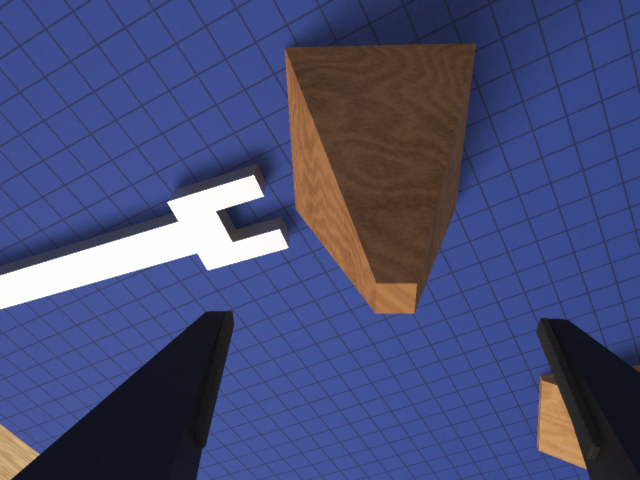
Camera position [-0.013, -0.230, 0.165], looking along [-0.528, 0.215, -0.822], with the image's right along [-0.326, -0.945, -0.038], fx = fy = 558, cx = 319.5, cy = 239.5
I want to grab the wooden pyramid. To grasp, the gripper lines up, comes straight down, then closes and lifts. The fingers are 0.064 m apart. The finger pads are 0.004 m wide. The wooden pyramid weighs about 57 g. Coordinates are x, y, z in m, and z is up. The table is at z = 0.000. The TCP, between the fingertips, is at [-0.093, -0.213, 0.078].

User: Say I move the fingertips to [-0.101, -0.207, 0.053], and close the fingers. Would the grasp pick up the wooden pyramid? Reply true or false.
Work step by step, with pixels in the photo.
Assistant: Open fingertips: [239, 279] and [489, 284]
Their height above the table: 0.053 m
Way in: clear.
Between the pads: nothing. They close 0.003 m to the side of it.
Answer: false

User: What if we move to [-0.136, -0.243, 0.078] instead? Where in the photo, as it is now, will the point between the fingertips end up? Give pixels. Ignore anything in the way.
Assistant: [554, 420]

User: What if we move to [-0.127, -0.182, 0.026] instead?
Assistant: [311, 305]

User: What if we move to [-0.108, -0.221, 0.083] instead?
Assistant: [441, 381]
